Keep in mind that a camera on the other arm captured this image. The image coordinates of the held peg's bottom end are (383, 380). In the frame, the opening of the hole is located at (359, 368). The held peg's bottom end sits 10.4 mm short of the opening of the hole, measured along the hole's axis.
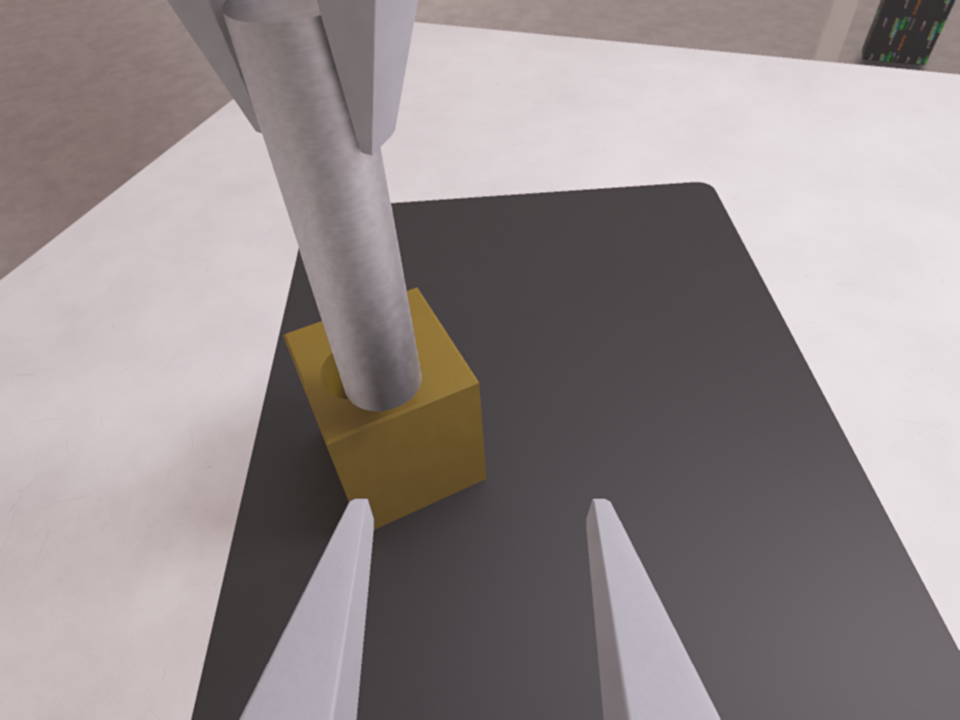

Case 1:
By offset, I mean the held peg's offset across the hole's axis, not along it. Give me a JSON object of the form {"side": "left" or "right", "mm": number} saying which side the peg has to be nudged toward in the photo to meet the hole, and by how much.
{"side": "left", "mm": 7}
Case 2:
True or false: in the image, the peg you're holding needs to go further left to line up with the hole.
True
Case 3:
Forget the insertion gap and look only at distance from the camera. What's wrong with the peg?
Too close to the camera.
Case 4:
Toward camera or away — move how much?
18 mm away from the camera.
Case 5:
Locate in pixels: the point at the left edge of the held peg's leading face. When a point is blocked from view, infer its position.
(344, 390)
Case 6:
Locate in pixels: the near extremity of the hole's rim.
(366, 397)
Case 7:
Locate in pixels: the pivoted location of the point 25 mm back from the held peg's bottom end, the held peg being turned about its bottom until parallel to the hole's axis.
(369, 326)
